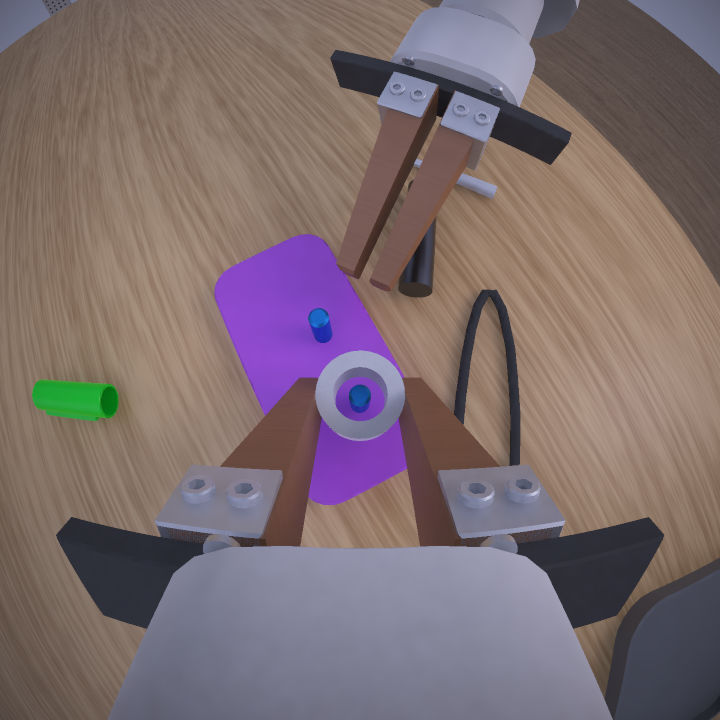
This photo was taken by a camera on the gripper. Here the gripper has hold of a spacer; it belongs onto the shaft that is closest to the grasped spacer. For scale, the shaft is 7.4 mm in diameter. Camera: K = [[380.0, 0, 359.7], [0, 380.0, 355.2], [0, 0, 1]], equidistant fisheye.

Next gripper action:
It's lined up and straight, so guide it straight on.
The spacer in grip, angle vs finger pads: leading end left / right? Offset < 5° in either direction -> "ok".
ok
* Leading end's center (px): (359, 400)
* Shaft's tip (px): (359, 394)
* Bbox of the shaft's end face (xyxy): [351, 386, 368, 403]
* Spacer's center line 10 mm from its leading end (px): (360, 395)
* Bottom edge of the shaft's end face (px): (359, 403)
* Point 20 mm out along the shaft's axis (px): (360, 382)
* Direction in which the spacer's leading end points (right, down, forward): [-0.01, 0.27, 0.96]
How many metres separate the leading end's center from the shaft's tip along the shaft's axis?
Unclear when looking along the axis: roughly 0.0000 to 0.0110 m. A side view would help.
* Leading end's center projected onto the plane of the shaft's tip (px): (359, 401)
